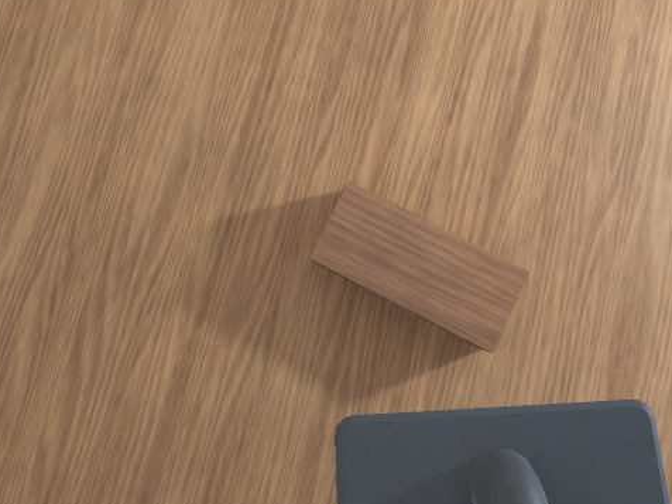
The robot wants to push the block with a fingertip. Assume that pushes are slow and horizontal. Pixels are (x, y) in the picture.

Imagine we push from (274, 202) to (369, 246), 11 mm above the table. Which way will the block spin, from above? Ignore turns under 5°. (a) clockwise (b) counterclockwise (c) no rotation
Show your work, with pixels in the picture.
In the picture, it goes mostly right.
The center of mass is at (416, 266).
The push's line passes through the center of mass.
Pushing right, through the center of mass, slides it with almost no turn.
Answer: c
